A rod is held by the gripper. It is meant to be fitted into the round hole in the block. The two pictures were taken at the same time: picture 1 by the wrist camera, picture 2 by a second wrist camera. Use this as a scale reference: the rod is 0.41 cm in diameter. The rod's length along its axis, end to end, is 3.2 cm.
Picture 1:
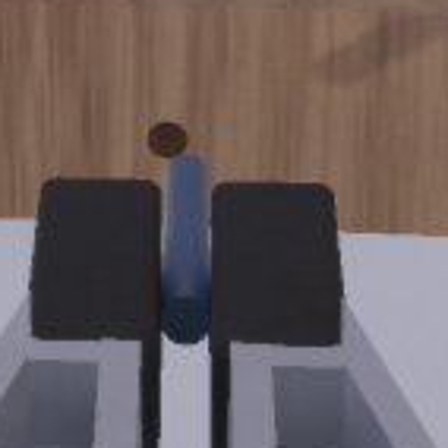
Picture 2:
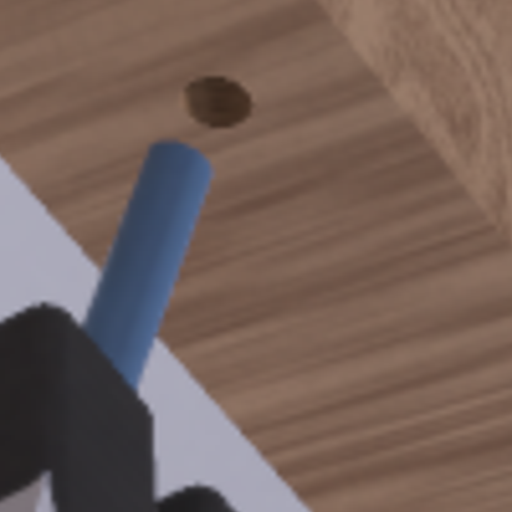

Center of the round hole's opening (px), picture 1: (167, 140)
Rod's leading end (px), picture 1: (186, 173)
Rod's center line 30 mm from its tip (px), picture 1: (185, 312)
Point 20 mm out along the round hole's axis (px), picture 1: (156, 257)
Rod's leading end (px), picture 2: (179, 164)
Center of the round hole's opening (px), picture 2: (216, 102)
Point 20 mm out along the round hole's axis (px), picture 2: (185, 368)
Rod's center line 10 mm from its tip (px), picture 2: (129, 301)
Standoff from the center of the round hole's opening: 7 mm
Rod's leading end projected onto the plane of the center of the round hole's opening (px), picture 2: (190, 80)
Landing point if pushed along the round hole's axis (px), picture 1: (189, 137)
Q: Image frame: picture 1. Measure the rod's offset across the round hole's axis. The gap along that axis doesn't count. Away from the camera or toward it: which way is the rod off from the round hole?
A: toward
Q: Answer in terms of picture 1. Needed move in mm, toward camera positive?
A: -1 mm
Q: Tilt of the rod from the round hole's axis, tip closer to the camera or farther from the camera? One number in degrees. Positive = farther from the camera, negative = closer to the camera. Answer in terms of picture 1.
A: +11
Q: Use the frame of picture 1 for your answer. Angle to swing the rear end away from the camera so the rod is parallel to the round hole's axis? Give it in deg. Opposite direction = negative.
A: +11
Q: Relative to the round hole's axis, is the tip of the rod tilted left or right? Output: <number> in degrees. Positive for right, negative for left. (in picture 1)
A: -1
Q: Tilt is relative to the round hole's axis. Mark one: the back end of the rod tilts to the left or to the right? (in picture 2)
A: left
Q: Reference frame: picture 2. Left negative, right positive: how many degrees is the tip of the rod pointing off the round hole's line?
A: 10°
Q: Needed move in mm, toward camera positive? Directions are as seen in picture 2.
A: -1 mm
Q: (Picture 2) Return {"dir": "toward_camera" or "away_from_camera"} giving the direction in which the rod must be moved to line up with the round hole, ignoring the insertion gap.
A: {"dir": "away_from_camera"}
